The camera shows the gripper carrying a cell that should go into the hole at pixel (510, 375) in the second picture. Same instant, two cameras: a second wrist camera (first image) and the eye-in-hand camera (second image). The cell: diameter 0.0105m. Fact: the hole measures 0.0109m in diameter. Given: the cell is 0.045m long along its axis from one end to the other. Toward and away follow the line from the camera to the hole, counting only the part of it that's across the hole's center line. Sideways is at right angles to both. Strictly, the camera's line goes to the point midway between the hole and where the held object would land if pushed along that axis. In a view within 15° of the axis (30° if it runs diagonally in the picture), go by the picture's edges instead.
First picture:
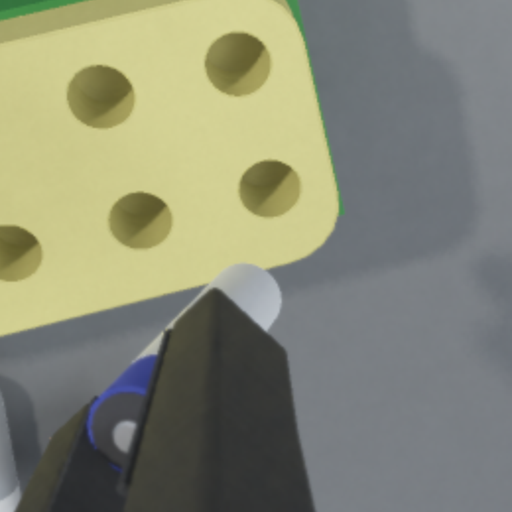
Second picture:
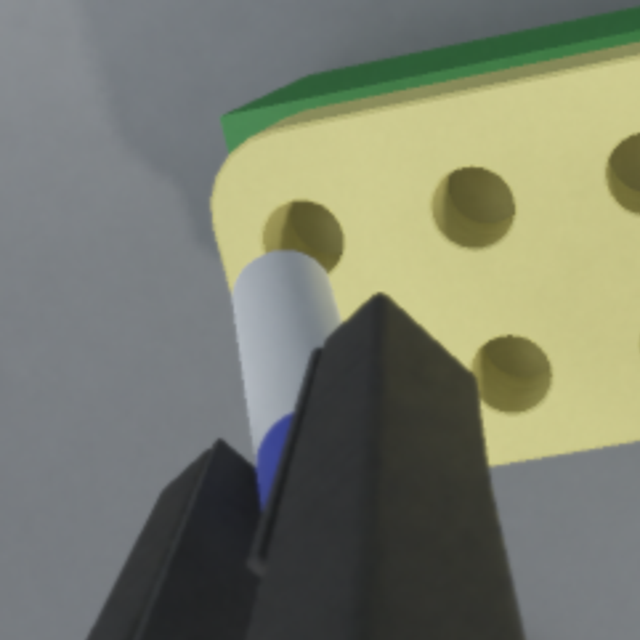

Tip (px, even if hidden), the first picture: (247, 296)
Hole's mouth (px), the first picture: (101, 98)
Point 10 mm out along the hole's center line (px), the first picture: (97, 117)
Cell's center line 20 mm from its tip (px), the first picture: (204, 348)
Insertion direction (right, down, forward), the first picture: [-0.16, -0.41, 0.90]
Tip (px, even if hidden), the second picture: (282, 294)
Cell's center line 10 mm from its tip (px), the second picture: (291, 334)
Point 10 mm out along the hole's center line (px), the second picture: (502, 400)
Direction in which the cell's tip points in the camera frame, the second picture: [-0.27, -0.35, 0.90]
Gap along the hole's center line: 34.1 mm
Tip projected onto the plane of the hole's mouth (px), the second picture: (350, 224)
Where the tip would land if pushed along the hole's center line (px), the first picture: (233, 204)

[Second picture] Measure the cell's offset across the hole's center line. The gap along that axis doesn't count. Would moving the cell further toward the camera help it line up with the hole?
No

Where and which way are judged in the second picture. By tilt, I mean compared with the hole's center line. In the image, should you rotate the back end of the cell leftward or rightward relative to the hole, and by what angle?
Leftward, 21°
